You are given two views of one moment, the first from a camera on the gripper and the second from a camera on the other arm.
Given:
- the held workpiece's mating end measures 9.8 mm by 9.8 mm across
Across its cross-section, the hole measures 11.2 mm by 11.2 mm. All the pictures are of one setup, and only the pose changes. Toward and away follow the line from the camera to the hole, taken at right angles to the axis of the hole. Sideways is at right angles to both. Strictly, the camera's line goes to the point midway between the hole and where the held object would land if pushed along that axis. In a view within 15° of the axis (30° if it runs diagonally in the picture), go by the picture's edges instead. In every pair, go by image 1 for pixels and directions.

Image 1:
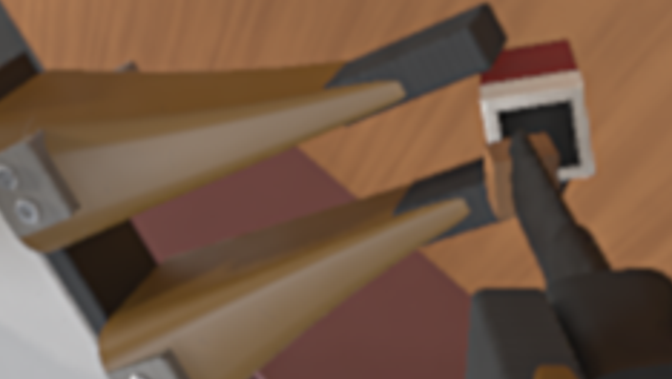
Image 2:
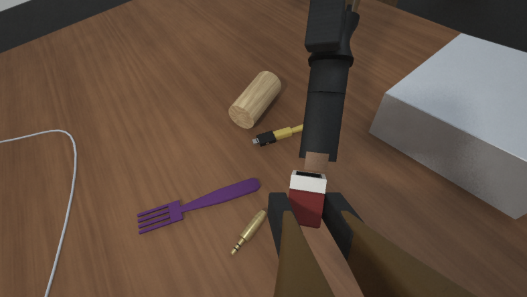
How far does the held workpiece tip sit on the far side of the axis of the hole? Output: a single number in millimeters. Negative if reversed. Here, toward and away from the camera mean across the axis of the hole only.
3
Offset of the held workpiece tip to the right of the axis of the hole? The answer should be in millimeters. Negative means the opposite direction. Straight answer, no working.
-4
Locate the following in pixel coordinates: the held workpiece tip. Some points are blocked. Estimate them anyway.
(515, 164)
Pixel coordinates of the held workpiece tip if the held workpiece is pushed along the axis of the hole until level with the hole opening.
(515, 158)
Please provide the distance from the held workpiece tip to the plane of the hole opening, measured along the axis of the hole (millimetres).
3

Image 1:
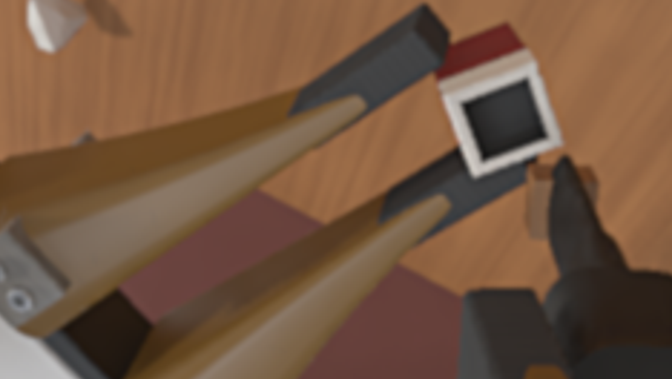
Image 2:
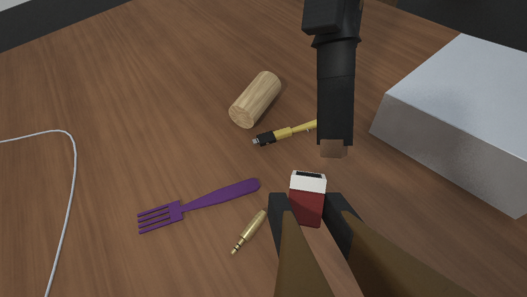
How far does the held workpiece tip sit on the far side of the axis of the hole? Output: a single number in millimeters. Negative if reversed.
11
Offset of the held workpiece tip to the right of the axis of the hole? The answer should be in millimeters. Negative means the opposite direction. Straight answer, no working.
2
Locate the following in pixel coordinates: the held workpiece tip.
(556, 192)
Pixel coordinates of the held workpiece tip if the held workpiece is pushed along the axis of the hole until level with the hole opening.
(542, 167)
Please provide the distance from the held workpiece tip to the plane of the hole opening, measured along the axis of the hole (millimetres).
10

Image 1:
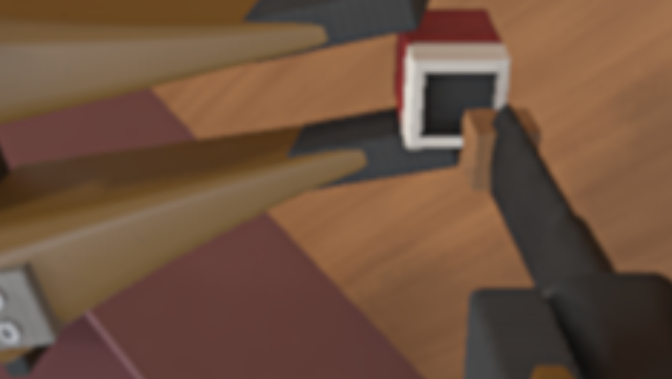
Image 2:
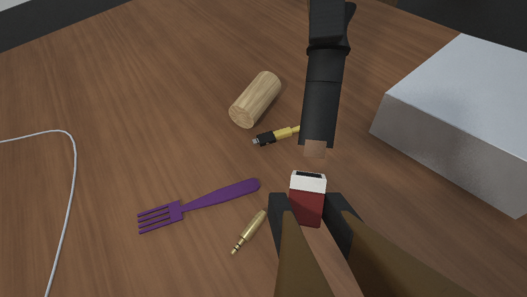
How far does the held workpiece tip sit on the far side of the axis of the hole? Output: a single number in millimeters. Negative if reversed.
3
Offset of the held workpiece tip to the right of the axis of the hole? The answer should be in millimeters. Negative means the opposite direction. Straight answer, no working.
3
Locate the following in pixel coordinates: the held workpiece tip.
(492, 135)
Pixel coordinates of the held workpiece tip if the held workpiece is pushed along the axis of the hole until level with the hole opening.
(483, 112)
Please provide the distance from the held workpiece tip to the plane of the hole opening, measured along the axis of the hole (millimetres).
8

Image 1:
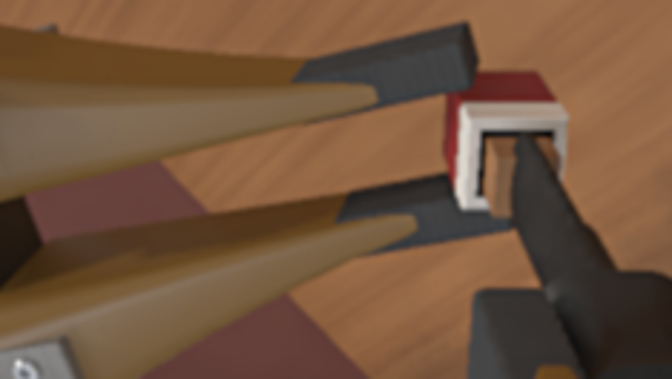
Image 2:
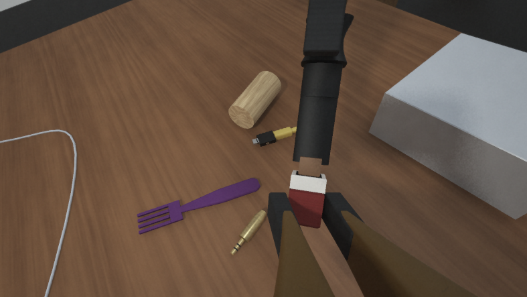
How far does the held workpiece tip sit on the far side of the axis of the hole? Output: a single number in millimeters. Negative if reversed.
0
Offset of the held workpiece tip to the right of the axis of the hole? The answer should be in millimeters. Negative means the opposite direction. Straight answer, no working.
0
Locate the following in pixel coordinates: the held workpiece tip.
(515, 164)
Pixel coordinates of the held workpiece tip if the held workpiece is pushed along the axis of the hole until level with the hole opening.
(515, 164)
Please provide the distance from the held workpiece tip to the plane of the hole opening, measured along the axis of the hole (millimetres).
0

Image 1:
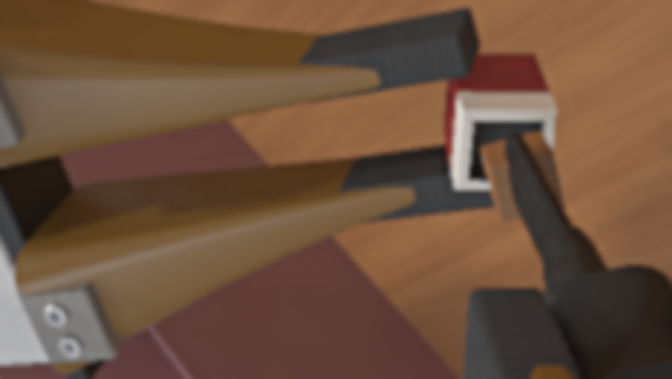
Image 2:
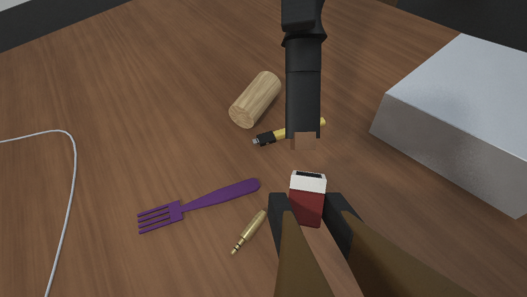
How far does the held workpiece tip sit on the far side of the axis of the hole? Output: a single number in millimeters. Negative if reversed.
-4
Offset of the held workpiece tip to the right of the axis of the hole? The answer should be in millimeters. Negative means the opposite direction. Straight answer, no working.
1
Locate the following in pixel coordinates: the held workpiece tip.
(516, 164)
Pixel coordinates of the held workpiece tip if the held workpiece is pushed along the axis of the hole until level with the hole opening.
(505, 129)
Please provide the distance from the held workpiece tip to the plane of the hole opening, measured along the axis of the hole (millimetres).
12
